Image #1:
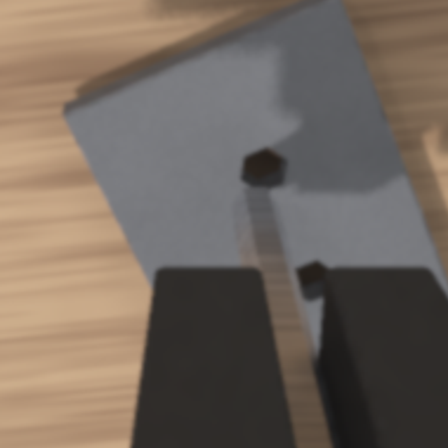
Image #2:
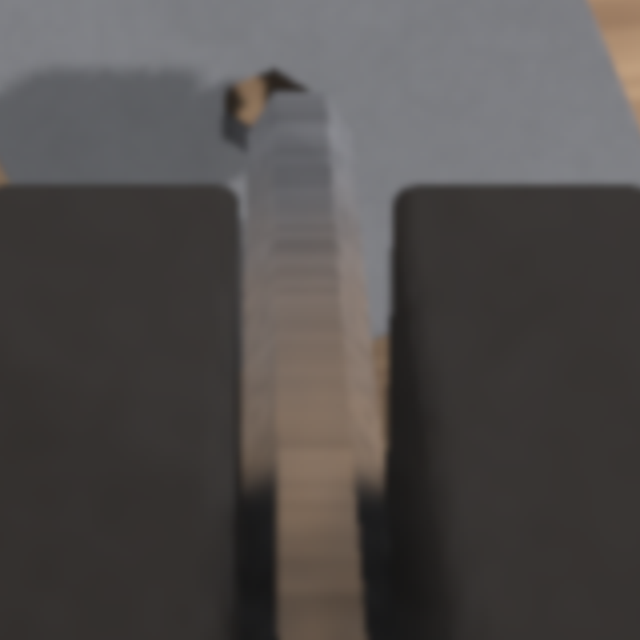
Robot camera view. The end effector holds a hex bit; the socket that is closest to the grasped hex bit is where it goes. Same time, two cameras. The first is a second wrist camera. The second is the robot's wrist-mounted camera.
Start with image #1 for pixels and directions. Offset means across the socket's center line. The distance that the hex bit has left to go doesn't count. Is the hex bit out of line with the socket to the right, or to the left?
left
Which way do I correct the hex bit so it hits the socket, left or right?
right
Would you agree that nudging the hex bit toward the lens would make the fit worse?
No
